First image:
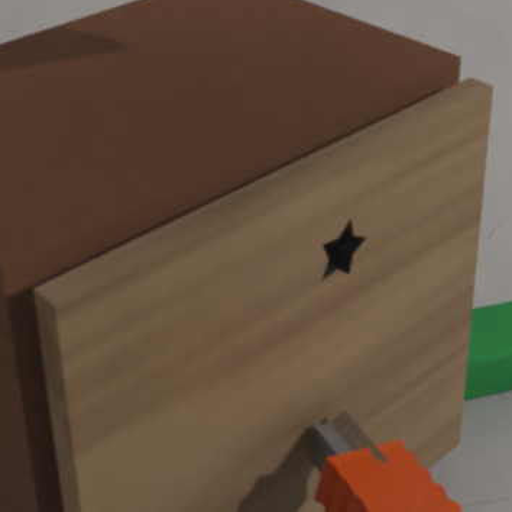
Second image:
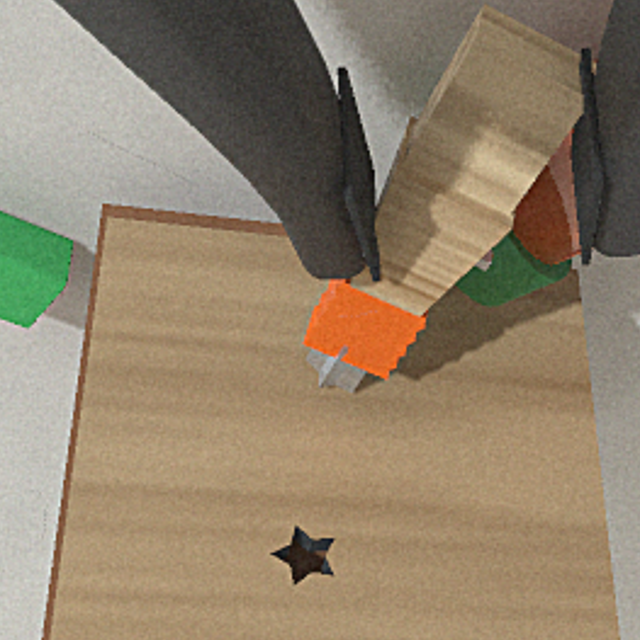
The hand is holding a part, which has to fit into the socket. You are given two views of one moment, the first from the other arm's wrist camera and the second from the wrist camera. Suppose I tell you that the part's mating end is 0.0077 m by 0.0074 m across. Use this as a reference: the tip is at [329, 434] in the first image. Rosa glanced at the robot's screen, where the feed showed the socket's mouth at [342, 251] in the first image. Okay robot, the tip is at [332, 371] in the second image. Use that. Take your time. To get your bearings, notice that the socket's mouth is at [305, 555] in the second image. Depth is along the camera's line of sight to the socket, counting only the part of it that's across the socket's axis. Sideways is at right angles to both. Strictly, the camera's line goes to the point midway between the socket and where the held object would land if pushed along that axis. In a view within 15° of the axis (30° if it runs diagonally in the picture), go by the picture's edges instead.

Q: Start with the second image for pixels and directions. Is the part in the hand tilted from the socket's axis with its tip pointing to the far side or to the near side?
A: near side
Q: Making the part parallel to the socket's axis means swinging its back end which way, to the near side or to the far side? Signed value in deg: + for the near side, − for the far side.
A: 5.5
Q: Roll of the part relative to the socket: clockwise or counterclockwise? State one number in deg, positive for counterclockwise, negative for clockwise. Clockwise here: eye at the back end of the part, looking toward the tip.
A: -12.7
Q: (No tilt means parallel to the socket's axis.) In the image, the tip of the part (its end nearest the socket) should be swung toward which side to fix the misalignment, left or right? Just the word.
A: right
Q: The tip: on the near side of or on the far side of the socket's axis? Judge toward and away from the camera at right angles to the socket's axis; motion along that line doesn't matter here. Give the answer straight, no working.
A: far side
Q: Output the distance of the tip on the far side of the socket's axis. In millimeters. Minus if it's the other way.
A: 27.1
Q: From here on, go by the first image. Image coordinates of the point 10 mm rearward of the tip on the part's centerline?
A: [373, 487]
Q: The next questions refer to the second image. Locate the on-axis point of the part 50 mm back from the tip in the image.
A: [499, 111]
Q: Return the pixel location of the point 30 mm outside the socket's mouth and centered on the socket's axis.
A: [337, 433]
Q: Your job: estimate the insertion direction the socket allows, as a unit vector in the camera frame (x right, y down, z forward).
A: [-0.25, 0.51, 0.82]
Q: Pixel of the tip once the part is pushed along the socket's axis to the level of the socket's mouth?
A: [331, 376]
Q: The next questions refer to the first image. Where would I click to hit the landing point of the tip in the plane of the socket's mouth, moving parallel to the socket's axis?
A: [323, 429]
